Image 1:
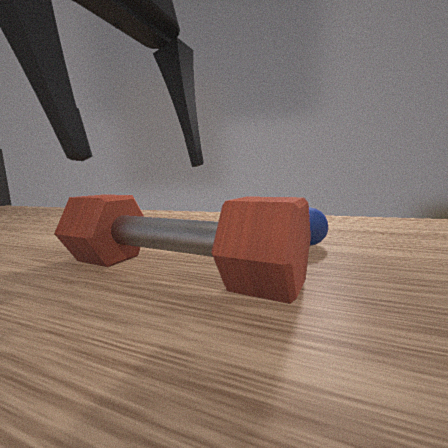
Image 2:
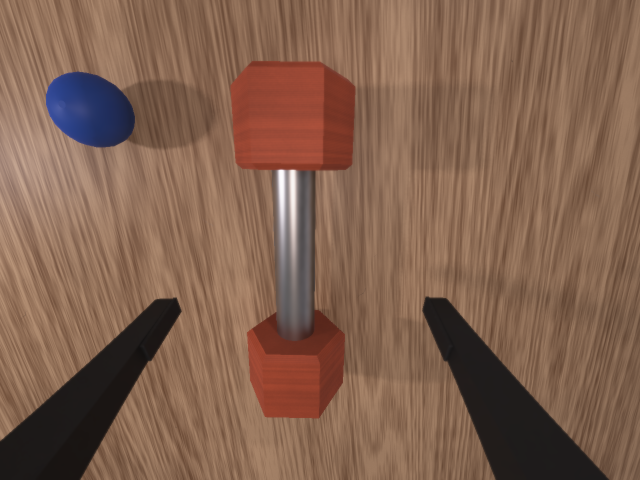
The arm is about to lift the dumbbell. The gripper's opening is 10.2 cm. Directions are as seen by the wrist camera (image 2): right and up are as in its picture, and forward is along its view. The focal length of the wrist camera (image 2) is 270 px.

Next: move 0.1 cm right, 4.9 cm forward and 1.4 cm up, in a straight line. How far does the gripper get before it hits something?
All the way
